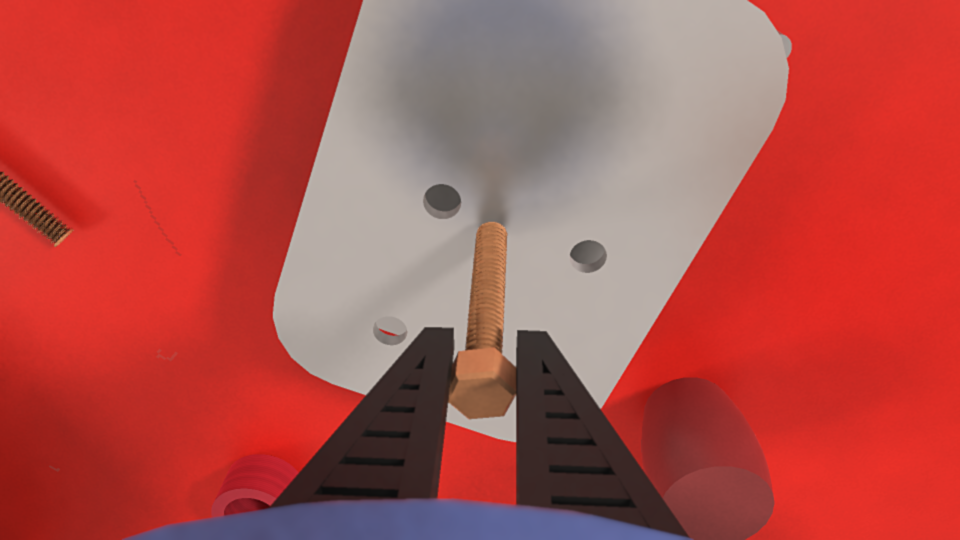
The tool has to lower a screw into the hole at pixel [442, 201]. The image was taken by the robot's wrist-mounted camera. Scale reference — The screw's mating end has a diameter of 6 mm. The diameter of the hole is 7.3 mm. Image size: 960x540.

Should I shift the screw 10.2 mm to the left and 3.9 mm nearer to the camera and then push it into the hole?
No. Tilt the screw's tail end 8 degrees nearer to the camera, pivoting on its tip. Then make that move, and slide it straight in.
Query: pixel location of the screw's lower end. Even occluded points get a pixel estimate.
[491, 233]
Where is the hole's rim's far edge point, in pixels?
[440, 219]
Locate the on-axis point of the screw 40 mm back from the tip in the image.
[481, 386]
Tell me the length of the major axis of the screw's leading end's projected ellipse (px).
30 px
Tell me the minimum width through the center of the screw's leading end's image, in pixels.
25 px
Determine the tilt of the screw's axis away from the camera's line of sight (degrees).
34 degrees
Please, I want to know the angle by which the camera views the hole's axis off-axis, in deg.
24 degrees
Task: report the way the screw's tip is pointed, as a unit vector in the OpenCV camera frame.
[0.05, -0.60, 0.80]
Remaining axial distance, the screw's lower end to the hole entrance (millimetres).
2.9 mm
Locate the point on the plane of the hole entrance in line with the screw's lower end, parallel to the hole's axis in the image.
[492, 227]
